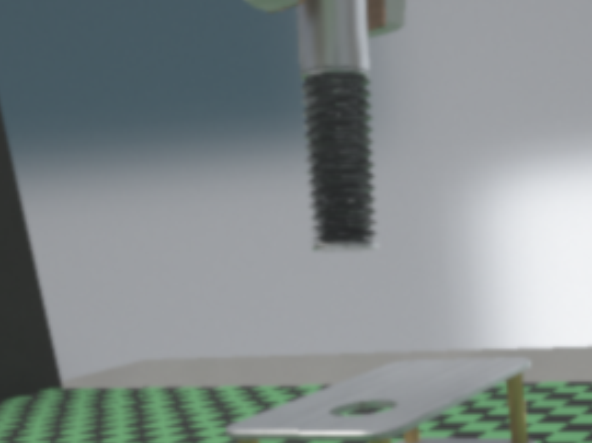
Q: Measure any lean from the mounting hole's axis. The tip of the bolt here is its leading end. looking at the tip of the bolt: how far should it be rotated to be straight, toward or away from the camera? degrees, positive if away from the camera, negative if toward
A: +5°

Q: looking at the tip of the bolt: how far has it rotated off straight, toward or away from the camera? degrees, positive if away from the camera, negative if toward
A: -5°

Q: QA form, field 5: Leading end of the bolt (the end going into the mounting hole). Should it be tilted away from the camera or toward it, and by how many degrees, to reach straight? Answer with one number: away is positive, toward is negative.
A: 5°

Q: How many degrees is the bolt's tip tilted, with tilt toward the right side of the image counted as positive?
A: -4°
